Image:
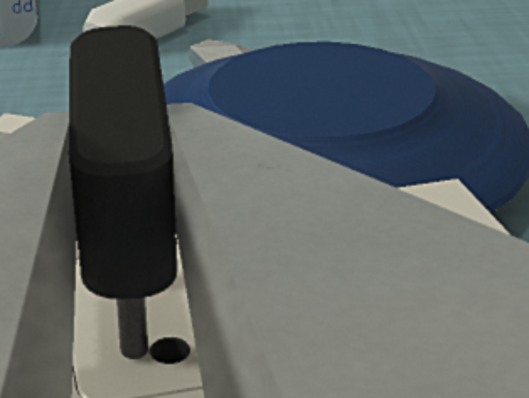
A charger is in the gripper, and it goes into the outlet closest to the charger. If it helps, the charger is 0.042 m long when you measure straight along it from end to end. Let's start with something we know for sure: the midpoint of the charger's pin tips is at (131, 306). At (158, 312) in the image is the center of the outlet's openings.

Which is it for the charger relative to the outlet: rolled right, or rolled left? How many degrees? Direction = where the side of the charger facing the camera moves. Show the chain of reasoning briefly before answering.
Across its bottom, its midline runs from (118, 307) to (144, 306)
Matched to the outlet, that would run from (118, 308) to (144, 304)
So it's rolled about 7° left
=> 7° left

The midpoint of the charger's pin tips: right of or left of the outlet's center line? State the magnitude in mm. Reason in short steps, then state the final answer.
Bottom at (131, 306), outlet at (158, 312)
Gap along the axis ≈ 1.5 mm
Pushed straight in, it lands at (132, 314)
Its miss has a component of 26.1 px left
Scale that way ≈ 6.14 px/mm
Offset = 26.1 / 6.14 = 4.3 mm
=> 4.3 mm left

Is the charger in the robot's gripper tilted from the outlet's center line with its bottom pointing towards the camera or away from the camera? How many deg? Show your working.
Bottom at (131, 306)
30 mm back along its center line: (121, 155)
If it were straight, that would be at (117, 142)
The difference has a component of 11.3 px towards the camera
At about 3.19 px/mm, that's 11.3 / 3.19 = 3.5 mm
Its tail end leans asin(3.5 / 30) = 7° that way, so its bottom points away from the camera
=> 7° away

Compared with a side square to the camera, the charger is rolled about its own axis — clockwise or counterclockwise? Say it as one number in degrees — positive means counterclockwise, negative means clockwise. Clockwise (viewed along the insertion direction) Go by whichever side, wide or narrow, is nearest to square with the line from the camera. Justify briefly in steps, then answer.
Across its bottom, its midline runs from (118, 307) to (144, 306)
Square to the camera, that would run from (118, 307) to (144, 306)
So it's rolled about 0°
=> 0
